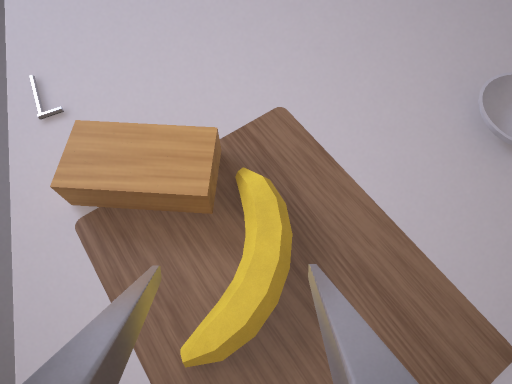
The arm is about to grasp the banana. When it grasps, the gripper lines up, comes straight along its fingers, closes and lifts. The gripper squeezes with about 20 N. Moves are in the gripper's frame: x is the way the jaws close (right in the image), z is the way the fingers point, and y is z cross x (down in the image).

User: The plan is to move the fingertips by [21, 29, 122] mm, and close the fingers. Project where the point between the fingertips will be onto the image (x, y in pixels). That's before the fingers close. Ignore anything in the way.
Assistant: [270, 221]

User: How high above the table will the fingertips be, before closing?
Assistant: 10 mm

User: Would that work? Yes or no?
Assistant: Yes

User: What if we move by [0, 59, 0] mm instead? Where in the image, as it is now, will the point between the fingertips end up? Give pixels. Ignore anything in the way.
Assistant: [238, 377]

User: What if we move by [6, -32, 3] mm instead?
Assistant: [247, 199]

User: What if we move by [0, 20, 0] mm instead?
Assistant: [236, 309]

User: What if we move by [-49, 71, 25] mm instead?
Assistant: [153, 359]

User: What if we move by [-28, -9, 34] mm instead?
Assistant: [184, 222]

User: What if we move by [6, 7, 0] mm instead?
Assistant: [248, 285]
